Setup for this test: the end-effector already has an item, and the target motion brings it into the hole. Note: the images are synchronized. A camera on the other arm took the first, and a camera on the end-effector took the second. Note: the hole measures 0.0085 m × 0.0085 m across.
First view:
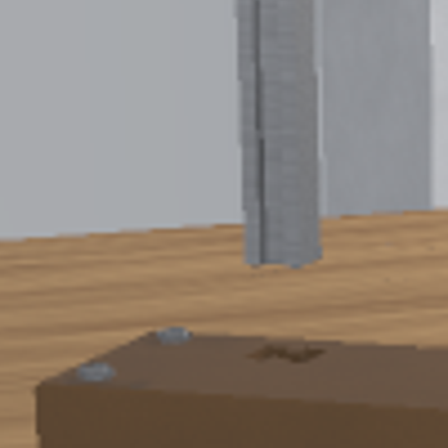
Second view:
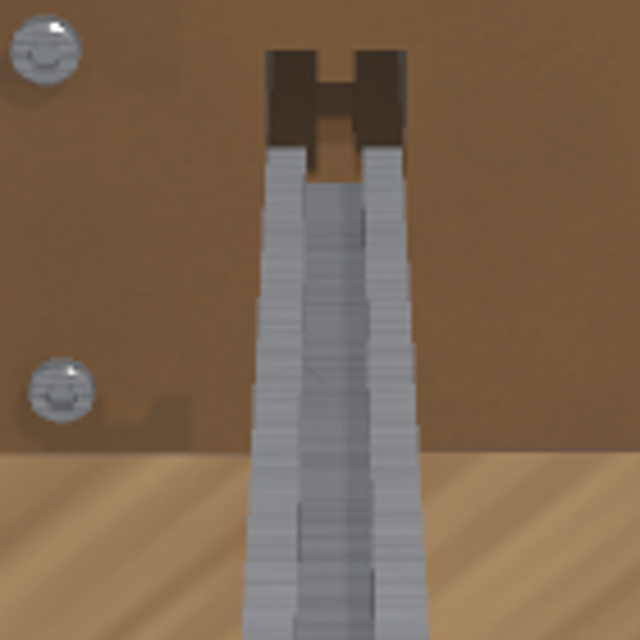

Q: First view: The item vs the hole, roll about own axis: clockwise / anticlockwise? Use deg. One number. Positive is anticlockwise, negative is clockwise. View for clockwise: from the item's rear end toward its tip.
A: 0
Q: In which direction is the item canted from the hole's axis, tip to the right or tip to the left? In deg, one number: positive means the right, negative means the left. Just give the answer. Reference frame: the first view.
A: 0
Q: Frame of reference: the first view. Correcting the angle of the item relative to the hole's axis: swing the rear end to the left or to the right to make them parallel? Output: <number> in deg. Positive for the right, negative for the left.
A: 0
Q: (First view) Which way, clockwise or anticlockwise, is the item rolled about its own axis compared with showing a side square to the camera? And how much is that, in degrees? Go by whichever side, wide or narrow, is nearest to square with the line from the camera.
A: Unclear from this view: somewhere between 36° clockwise and 0°. A closer look or another angle would help.
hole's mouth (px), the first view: (286, 354)
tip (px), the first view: (283, 262)
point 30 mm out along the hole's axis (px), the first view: (279, 117)
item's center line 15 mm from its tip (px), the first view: (280, 143)
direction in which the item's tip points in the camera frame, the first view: [-0.02, 0.96, 0.28]
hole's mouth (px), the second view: (335, 113)
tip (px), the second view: (334, 205)
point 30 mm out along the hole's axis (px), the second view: (336, 394)
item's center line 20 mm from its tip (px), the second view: (334, 410)
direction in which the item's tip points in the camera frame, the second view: [-0.01, -0.35, 0.94]
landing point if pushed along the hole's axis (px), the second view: (334, 108)
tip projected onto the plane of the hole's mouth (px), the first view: (286, 353)
